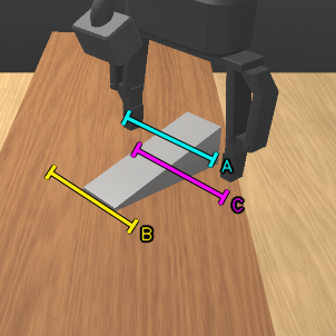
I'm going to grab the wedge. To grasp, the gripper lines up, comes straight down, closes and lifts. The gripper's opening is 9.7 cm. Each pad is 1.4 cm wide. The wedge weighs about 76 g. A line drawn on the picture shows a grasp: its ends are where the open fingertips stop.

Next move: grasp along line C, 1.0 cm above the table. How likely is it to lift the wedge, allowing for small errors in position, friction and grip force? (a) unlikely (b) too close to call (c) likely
c
